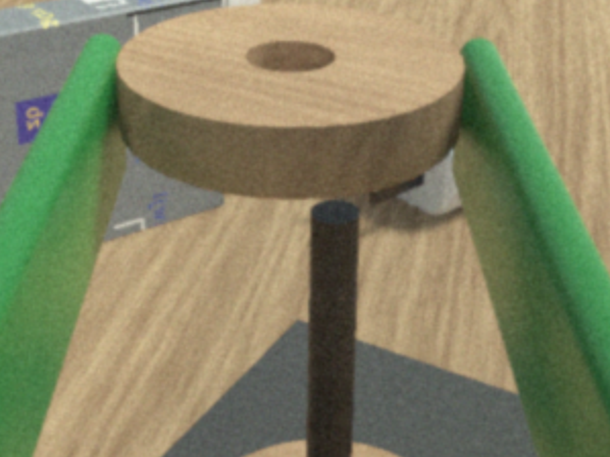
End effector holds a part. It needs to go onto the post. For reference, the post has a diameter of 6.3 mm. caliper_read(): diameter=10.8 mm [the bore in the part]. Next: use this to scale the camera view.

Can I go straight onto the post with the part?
Not yet. Shift the part 5.8 mm right. Then push it straight on.
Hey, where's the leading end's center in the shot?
(289, 120)
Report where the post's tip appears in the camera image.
(335, 211)
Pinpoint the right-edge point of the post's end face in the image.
(360, 212)
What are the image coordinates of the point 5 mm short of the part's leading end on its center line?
(290, 82)
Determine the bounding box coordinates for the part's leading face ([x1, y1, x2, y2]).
[119, 61, 459, 200]
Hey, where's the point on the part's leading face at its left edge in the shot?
(122, 117)
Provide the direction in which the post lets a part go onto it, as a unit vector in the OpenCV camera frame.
[-0.01, 0.95, 0.31]
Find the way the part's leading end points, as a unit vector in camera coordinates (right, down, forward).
[-0.01, 0.95, 0.31]
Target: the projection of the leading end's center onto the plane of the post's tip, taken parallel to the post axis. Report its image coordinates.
(288, 216)
